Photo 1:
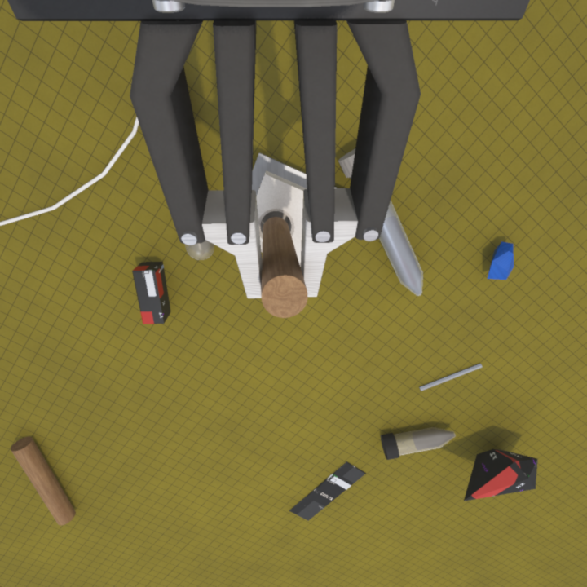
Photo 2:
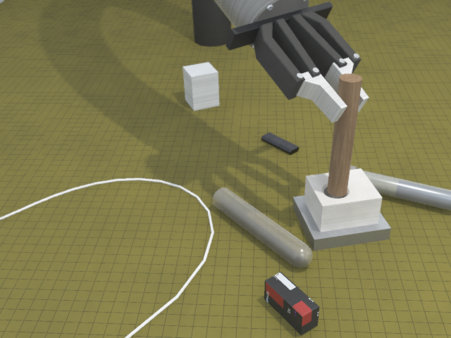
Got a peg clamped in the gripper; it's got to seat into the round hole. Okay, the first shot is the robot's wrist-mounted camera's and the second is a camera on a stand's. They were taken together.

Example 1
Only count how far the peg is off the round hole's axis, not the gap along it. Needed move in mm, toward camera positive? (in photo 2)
-1.2 mm
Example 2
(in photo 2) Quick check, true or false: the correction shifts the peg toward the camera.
False
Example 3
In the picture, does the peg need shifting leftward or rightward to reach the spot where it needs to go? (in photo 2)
It needs shifting leftward.
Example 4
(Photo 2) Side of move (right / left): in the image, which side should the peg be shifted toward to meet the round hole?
Left
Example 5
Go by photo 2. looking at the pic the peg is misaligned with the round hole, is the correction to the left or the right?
to the left
